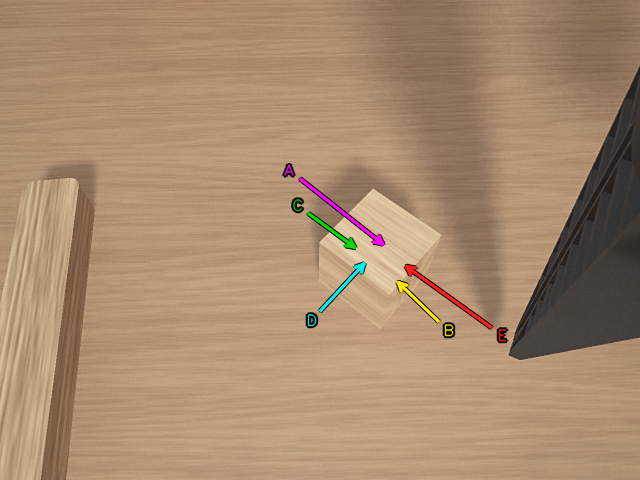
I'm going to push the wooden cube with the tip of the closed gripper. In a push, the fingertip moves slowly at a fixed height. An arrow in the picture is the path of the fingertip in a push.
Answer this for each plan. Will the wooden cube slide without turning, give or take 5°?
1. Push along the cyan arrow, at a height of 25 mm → Yes.
